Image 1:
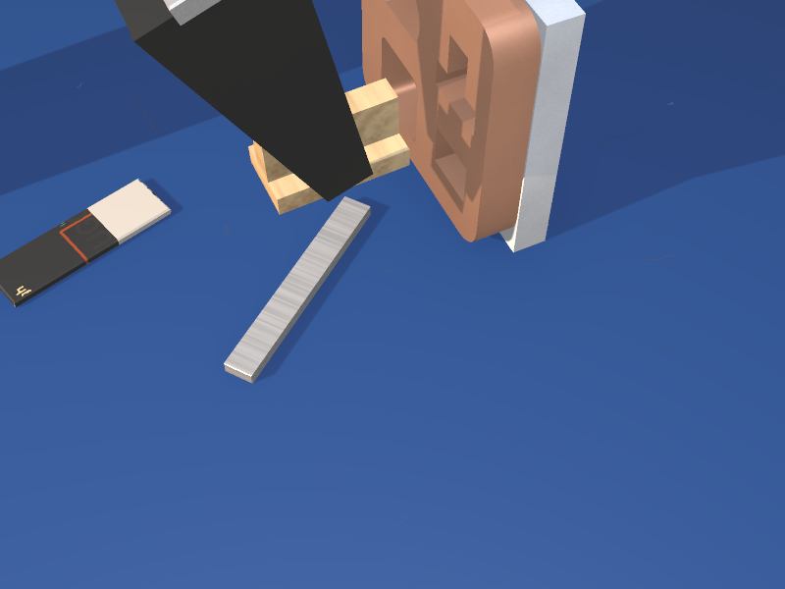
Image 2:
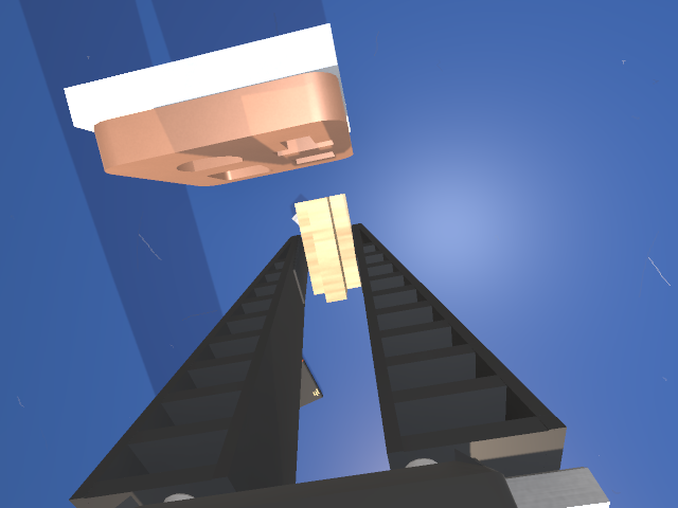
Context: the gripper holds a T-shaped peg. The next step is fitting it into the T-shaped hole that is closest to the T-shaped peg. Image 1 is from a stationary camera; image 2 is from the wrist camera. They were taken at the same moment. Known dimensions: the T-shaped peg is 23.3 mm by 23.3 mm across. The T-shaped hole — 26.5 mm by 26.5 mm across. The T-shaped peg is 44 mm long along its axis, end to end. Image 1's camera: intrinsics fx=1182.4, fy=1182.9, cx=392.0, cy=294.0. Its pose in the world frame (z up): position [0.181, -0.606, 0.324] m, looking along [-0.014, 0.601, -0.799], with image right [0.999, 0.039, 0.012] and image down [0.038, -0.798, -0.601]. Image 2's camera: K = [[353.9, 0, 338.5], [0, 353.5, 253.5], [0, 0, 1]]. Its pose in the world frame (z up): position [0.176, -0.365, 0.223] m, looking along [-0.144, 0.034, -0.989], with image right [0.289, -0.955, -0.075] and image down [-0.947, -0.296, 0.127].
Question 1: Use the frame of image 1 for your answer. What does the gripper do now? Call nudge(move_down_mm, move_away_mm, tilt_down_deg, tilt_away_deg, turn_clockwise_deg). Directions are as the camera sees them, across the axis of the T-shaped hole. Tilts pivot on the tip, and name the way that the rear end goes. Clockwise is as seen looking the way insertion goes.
nudge(-4.2, -0.4, -2, -2, -2)
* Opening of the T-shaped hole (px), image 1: (456, 78)
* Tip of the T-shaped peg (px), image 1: (392, 114)
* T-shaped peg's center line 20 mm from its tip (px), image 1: (333, 136)
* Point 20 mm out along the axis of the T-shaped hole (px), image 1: (398, 97)
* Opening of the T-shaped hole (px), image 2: (300, 145)
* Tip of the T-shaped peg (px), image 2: (318, 198)
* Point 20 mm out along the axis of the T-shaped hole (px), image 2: (309, 192)
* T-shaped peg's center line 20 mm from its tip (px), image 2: (327, 243)
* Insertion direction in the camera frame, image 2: [-0.19, -0.98, -0.11]
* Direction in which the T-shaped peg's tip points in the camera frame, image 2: [-0.19, -0.97, -0.16]
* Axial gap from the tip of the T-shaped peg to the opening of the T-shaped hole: 0.0233 m
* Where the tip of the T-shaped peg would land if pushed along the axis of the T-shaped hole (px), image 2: (308, 145)
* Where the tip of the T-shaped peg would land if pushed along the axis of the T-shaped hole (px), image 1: (460, 92)
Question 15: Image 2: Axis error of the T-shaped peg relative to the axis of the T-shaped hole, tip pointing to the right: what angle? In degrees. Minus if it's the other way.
0
